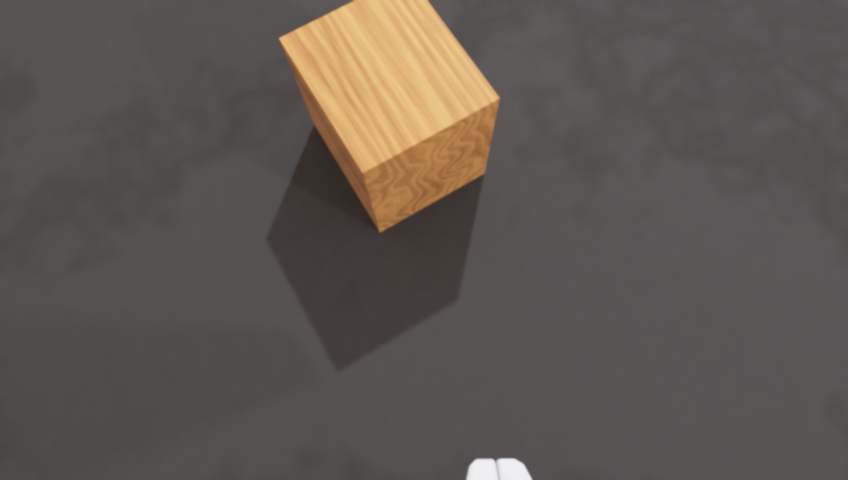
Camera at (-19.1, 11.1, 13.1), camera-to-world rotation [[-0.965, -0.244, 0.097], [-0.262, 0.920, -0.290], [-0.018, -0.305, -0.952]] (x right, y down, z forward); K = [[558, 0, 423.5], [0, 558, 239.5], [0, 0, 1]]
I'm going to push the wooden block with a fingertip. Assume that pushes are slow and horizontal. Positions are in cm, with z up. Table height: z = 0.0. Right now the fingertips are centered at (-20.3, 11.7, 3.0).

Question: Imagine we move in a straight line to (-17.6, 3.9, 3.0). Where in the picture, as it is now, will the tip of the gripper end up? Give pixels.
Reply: (453, 59)

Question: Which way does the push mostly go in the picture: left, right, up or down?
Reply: up

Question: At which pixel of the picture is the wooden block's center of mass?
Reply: (392, 113)

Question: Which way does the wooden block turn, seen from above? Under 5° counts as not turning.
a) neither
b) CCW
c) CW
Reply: b

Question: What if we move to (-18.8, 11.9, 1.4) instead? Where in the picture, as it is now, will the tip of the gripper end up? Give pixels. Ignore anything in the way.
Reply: (408, 456)
